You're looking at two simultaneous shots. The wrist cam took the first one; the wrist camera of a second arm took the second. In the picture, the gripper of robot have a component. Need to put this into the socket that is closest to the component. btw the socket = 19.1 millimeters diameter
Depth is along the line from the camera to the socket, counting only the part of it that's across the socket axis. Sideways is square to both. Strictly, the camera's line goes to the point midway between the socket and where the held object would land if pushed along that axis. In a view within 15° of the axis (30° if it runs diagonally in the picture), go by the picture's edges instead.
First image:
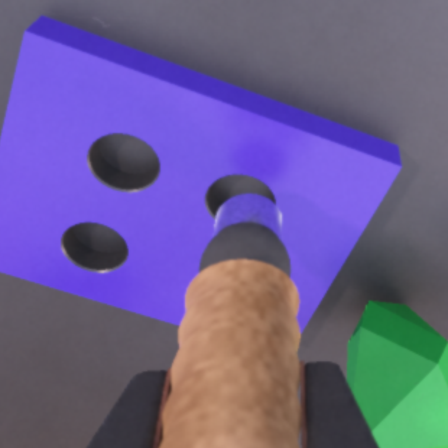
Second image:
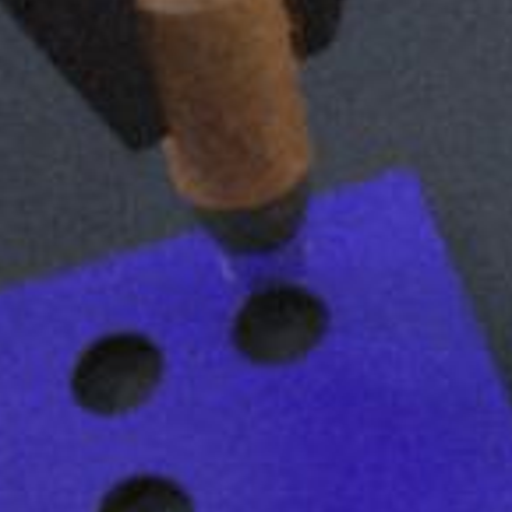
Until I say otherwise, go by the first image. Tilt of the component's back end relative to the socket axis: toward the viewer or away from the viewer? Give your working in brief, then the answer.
If it were straight, the component would be seen about 43° from end-on
It's seen about 42° from end-on
Its back end leans 43 - 42 = 1° toward the viewer, so its tip points away from the viewer
=> Toward
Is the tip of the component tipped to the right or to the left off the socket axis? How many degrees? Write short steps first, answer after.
Tip at (249, 218)
50 mm back along its center line: (233, 408)
If it were straight, that would be at (216, 411)
The difference has a component of 16.5 px to the right
At about 5.43 px/mm, that's 16.5 / 5.43 = 3.0 mm
Its back end leans asin(3.0 / 50) = 3° that way, so its tip points to the left
=> 3° left
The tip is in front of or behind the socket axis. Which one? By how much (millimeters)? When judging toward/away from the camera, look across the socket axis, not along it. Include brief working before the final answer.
The first image: tip at (249, 218), socket at (240, 202)
The second image: tip at (267, 259), socket at (278, 323)
Let g be the gap along the axis, d the offset away from the first image's camera, and s the offset to the right in the first image
s ≈ 3.2 mm
In the first image it looks 3.5 mm out along the axis: 0.67 g + 0.74 d - 0.01 s = 3.5
In the second image it looks 12.0 mm out along the axis: 0.62 g - 0.78 d + 0.09 s = 12.0
Solving: g = 11.6 mm, d = -5.8 mm
=> 5.8 mm in front
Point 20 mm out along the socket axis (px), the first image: (229, 257)
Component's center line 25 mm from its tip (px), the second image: (242, 162)
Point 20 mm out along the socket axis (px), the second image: (253, 259)
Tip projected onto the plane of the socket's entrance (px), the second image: (281, 296)
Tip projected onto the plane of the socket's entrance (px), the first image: (254, 188)
